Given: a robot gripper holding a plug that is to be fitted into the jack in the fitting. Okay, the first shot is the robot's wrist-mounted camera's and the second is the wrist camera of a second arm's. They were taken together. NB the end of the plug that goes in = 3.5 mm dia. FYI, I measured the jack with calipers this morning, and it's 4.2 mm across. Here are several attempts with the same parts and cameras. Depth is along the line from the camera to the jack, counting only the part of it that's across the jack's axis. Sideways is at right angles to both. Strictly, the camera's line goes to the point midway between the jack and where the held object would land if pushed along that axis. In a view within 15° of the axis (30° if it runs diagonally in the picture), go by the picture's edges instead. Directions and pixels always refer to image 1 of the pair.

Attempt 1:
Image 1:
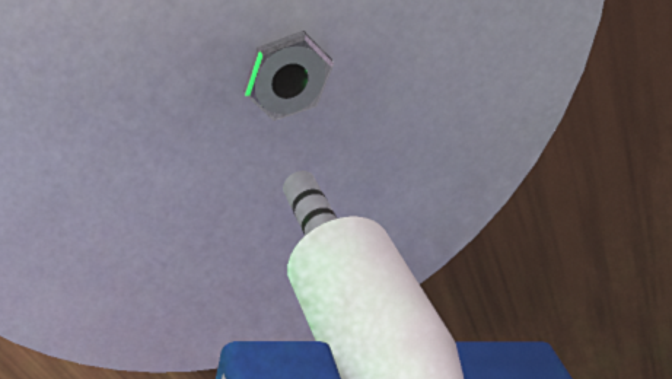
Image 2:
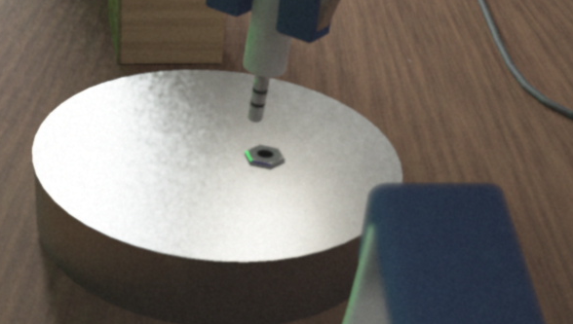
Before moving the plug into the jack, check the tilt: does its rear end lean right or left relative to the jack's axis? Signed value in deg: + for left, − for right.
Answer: -3
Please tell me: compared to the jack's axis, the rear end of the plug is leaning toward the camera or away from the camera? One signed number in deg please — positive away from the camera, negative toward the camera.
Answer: +2
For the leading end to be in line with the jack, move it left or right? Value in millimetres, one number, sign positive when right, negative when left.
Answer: +3

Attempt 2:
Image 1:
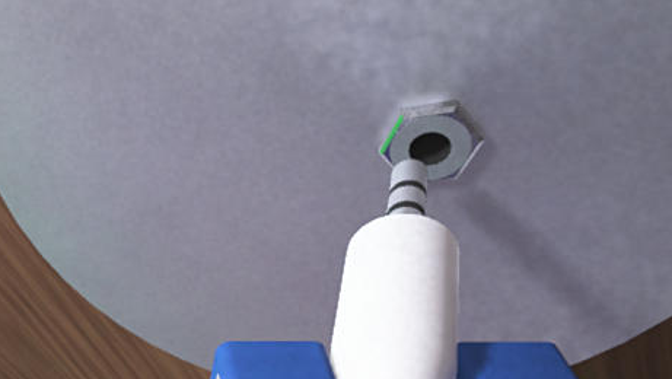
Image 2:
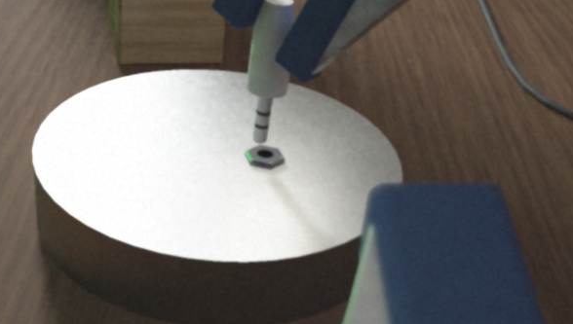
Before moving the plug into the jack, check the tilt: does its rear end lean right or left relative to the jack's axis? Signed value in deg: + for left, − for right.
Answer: -1
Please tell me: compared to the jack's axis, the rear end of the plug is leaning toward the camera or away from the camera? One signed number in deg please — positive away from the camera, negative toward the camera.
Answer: -2
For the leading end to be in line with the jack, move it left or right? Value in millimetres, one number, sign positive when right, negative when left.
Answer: +2

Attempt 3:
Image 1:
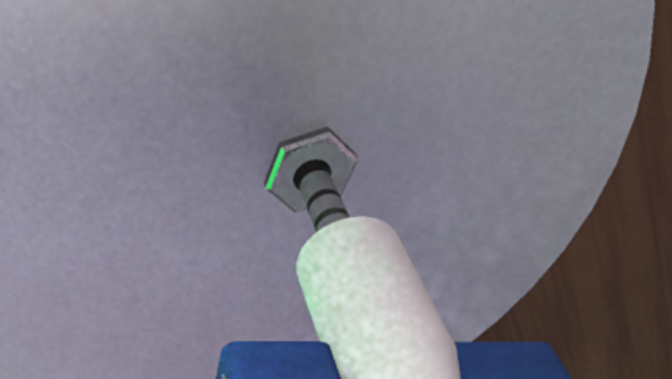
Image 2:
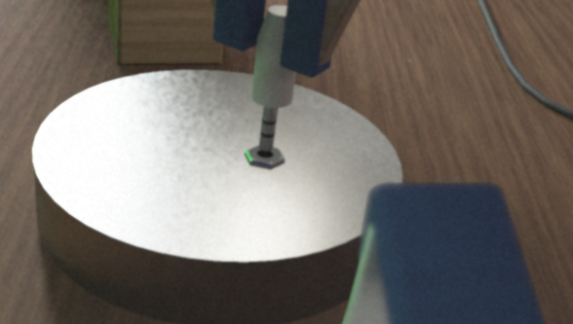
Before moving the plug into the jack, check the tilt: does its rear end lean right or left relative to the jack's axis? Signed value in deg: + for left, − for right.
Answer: 0
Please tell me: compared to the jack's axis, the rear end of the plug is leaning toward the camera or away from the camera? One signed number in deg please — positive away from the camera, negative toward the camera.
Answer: 0
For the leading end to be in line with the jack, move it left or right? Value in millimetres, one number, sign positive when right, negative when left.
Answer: 0

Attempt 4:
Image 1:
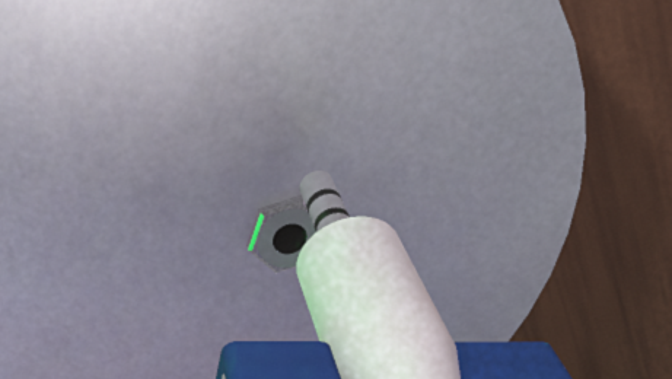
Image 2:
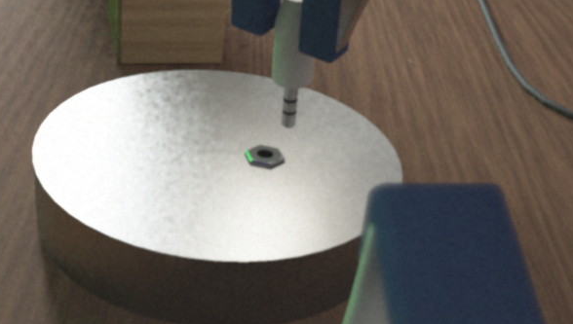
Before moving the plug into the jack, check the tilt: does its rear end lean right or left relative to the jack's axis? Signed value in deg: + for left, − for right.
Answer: +3
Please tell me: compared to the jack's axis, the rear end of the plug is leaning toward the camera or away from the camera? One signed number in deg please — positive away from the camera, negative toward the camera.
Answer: +7
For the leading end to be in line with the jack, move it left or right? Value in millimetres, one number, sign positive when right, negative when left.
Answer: -5

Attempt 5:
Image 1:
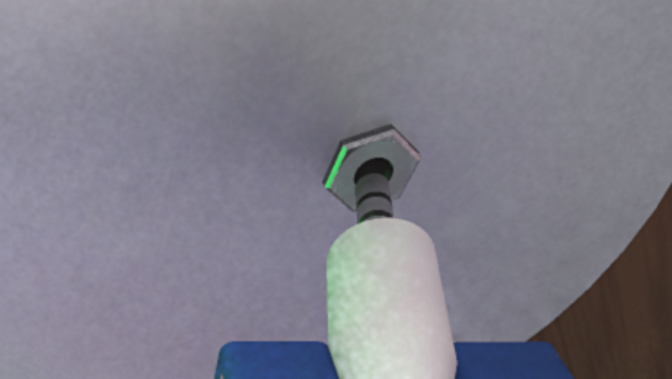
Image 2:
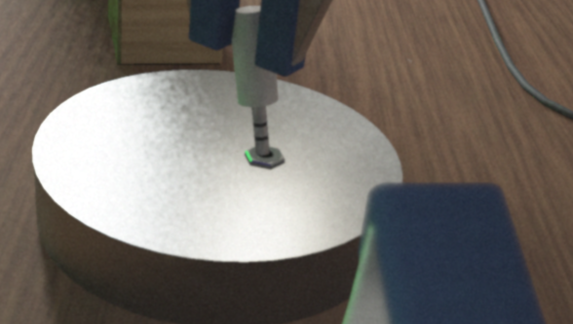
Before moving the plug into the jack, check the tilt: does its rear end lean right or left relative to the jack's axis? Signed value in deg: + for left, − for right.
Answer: +10
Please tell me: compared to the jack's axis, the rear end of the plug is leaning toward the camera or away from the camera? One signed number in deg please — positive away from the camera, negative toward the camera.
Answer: -8
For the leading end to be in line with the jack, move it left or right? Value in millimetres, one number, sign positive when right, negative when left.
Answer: +1

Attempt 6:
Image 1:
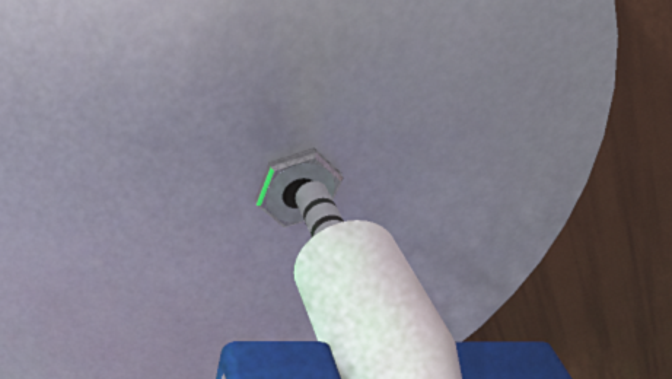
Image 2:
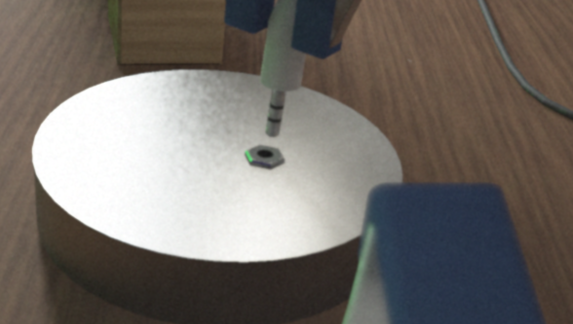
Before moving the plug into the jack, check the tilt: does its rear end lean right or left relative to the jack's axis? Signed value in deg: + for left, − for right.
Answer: -2
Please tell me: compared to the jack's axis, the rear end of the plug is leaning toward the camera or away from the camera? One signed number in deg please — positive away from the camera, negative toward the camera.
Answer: -3
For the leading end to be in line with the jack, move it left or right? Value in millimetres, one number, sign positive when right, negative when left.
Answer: -1
